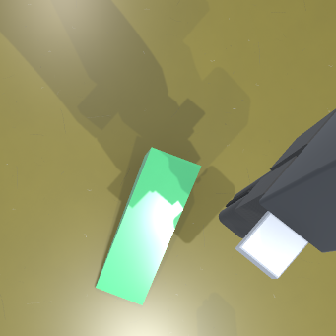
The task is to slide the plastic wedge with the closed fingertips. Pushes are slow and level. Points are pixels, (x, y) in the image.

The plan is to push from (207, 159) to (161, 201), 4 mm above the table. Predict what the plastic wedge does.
It slides along with almost no turn.
